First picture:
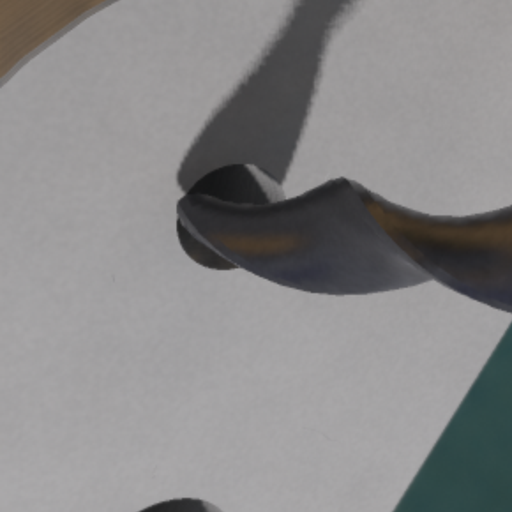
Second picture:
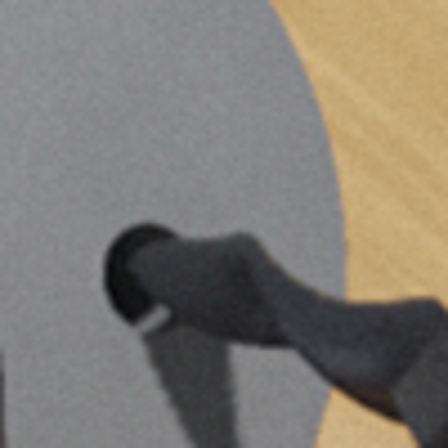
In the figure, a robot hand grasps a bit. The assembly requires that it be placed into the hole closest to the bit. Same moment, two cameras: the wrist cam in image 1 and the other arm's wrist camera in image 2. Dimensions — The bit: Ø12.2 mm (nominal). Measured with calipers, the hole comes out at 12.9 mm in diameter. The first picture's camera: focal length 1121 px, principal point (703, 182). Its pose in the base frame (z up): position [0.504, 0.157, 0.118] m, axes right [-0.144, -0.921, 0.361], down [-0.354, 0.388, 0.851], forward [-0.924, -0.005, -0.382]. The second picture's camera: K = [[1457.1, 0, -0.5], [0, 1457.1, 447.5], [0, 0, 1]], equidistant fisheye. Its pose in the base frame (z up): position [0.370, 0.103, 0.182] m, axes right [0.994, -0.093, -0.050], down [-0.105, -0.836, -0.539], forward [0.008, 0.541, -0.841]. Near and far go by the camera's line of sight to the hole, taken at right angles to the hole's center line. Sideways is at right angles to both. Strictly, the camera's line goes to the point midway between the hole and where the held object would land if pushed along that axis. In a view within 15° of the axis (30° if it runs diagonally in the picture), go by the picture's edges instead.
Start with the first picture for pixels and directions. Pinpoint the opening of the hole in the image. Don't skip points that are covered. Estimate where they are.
(233, 217)

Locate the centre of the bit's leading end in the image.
(221, 226)

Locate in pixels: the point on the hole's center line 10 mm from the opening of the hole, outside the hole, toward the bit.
(274, 245)

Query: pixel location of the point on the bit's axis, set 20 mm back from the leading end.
(340, 235)

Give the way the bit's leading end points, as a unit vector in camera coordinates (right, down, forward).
[-0.84, -0.03, 0.54]

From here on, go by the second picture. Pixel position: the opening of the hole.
(151, 277)

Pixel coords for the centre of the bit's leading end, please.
(175, 261)

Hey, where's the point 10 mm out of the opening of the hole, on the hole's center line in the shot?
(196, 268)

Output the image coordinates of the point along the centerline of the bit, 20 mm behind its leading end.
(273, 301)

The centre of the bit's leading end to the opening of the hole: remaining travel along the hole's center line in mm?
2.4 mm

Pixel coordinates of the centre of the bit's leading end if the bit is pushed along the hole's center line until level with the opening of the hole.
(164, 263)

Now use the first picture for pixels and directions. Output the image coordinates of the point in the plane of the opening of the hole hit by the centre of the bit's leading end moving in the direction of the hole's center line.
(212, 220)

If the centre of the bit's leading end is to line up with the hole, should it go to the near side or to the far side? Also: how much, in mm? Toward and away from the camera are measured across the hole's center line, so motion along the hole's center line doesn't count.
1.9 mm to the far side

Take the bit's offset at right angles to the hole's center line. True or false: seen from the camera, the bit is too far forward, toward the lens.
True
